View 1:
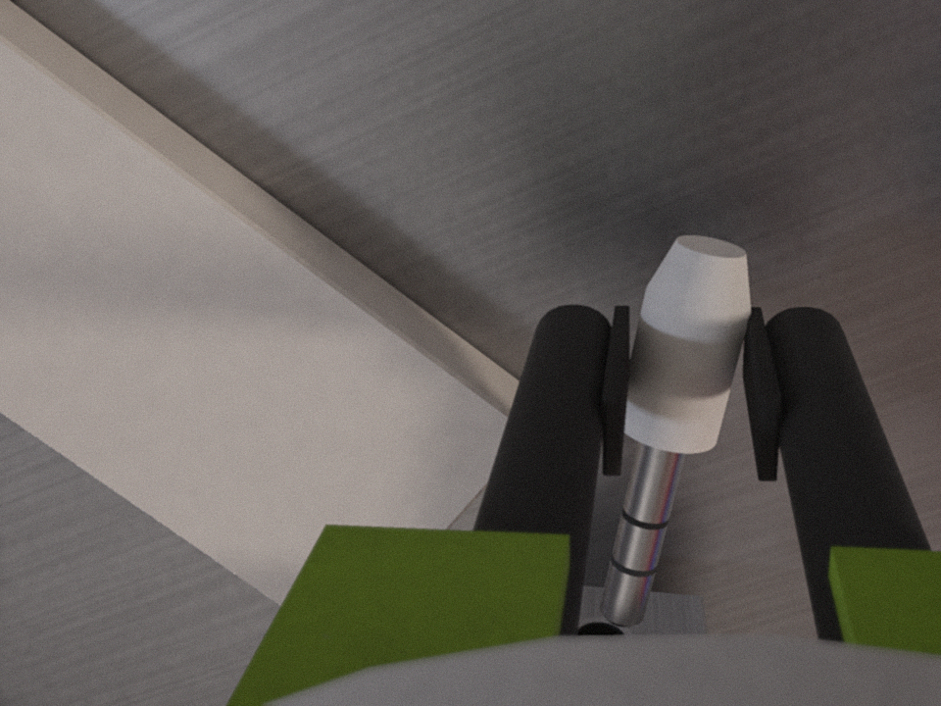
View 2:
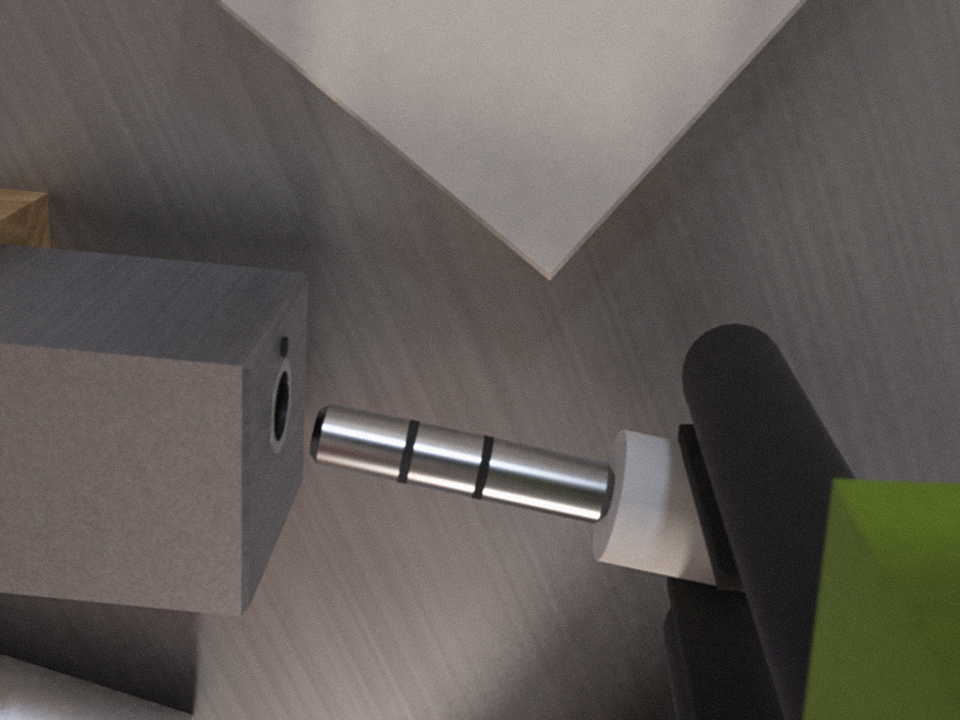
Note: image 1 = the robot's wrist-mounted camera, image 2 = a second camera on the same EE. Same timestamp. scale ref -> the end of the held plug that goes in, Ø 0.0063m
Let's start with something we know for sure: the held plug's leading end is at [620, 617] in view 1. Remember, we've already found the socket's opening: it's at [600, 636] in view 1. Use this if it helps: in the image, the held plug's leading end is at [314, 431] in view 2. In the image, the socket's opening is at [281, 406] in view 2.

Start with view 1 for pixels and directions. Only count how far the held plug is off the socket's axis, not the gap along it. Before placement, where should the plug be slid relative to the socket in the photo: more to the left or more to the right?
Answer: It should be slid more to the left.
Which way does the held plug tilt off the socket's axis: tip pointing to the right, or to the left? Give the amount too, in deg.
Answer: 7° left
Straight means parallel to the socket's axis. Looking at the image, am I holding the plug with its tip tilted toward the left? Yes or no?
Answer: Yes
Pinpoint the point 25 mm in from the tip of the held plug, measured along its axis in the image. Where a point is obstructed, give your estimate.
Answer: [658, 462]
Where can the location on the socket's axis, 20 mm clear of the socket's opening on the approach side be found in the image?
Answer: [610, 513]
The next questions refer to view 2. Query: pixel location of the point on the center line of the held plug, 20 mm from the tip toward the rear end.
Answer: [511, 473]
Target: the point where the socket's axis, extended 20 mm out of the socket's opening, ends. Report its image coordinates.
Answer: [483, 425]
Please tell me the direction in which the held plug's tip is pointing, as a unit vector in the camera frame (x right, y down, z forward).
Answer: [-0.98, -0.21, -0.03]
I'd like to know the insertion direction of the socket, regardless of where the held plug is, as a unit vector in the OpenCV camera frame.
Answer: [-1.00, -0.09, 0.02]
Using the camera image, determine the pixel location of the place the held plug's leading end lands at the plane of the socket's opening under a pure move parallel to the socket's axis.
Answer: [281, 428]
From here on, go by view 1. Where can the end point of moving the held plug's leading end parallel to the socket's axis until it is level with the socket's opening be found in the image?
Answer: [618, 637]
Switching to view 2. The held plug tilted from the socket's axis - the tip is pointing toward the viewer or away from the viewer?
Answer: Toward
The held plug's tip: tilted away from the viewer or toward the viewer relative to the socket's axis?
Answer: Toward
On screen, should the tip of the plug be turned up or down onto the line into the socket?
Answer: down
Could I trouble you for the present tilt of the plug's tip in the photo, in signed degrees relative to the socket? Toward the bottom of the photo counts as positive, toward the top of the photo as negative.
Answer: -7°
